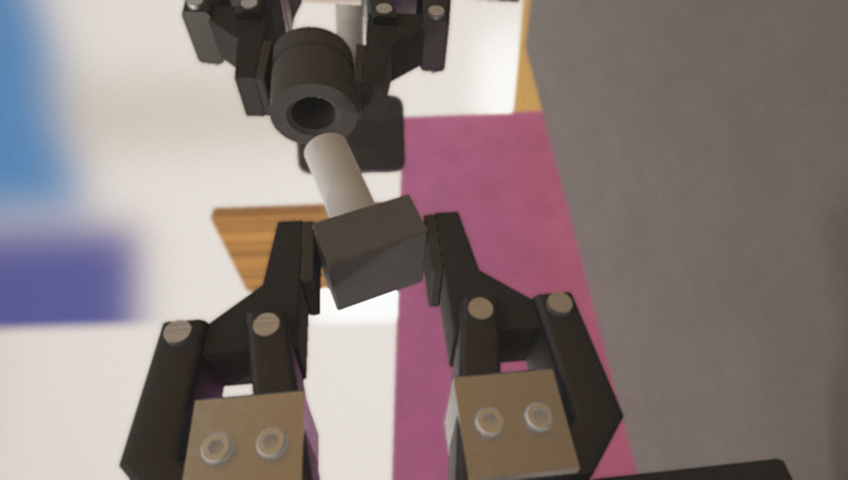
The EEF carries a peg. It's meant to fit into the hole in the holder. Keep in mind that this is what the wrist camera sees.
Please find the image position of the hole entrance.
[313, 117]

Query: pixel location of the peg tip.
[325, 149]

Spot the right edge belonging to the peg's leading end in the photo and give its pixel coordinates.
[347, 145]

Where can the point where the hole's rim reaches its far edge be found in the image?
[314, 132]

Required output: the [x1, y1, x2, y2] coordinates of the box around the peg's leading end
[304, 132, 347, 165]

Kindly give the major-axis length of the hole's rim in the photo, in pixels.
46 px

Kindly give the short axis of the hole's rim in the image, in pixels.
32 px

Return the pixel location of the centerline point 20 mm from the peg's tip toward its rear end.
[351, 208]

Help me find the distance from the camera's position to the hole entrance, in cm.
14.7 cm

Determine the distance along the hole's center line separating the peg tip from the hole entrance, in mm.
11 mm

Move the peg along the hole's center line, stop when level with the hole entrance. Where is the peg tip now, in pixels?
[325, 119]

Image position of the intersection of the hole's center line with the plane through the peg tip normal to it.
[314, 147]

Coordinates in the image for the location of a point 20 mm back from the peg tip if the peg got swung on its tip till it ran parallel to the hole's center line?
[327, 213]

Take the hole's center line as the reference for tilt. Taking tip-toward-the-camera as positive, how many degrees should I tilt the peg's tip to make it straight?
3 degrees

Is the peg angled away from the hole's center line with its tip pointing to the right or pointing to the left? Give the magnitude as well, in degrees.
Left, 17°

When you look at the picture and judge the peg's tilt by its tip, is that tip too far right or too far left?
The tip is too far left.

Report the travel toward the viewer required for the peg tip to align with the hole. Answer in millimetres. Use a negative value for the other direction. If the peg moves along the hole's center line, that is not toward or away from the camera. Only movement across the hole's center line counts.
1
